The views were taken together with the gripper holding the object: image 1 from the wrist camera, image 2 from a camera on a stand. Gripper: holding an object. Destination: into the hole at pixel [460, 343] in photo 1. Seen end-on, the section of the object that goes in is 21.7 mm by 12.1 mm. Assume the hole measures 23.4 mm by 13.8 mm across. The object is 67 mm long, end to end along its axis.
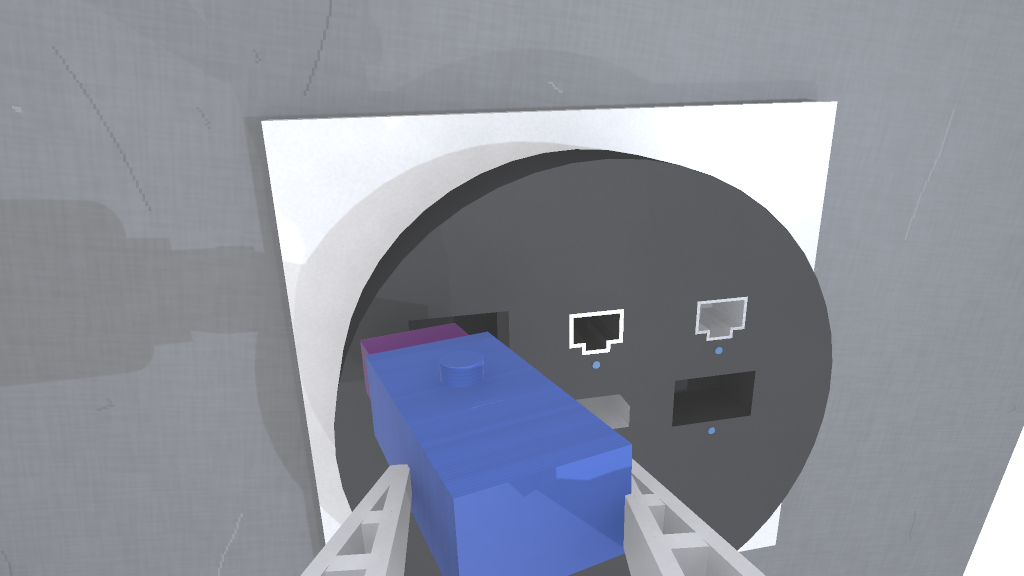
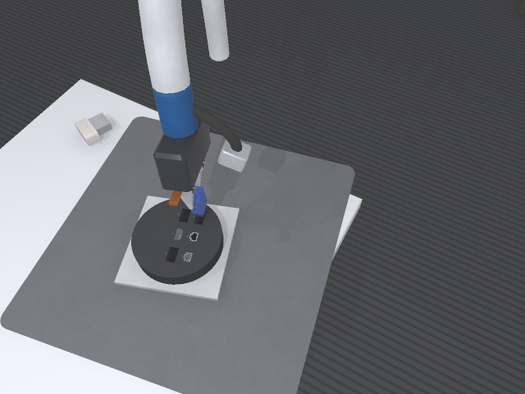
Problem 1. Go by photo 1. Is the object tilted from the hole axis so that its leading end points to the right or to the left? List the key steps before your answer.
Leading end at [410, 354]
50 mm back along its center line: [497, 462]
If it were straight, that would be at [425, 490]
The difference has a component of 76.6 px to the right
At about 6.65 px/mm, that's 76.6 / 6.65 = 11.5 mm
Its back end leans asin(11.5 / 50) = 13° that way, so its leading end points to the left
So: Left
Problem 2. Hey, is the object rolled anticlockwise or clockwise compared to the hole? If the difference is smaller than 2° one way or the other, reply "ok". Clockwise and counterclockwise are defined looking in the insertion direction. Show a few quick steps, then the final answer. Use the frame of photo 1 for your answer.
Across its leading end, its midline runs from [364, 363] to [452, 346]
Matched to the hole, that would run from [364, 363] to [452, 346]
So it's rolled about 0°
So: ok
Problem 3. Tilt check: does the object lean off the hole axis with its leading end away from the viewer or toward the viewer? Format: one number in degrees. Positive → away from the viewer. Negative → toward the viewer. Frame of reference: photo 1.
1
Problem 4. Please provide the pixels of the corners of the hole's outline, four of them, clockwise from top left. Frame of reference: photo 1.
[408, 320], [508, 311], [510, 364], [412, 375]
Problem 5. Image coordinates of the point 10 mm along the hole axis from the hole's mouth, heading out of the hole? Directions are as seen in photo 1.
[466, 360]
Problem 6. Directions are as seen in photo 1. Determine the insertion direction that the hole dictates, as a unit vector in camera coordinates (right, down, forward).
[-0.20, -0.30, 0.93]
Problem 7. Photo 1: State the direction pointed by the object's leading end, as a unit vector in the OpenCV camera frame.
[-0.42, -0.23, 0.88]
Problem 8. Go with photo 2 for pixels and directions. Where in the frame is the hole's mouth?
[200, 217]
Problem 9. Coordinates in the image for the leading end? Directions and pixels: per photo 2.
[201, 210]
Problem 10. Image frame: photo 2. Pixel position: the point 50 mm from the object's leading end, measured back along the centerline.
[196, 198]
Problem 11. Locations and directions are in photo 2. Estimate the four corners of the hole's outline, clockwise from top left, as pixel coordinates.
[197, 210], [206, 211], [202, 224], [193, 223]
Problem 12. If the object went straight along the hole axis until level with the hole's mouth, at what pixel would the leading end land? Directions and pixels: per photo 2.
[201, 211]
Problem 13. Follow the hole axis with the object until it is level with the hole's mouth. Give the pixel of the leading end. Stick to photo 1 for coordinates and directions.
[409, 349]
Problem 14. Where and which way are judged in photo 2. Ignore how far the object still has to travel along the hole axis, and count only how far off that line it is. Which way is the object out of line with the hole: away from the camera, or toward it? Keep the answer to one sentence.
It is out of line away from the camera.
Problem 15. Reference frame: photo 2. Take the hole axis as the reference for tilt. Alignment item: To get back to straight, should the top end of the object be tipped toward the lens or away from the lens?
The top end should be tipped 13° away from the lens.
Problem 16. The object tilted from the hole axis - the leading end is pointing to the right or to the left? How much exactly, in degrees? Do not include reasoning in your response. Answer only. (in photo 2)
Right, 4°
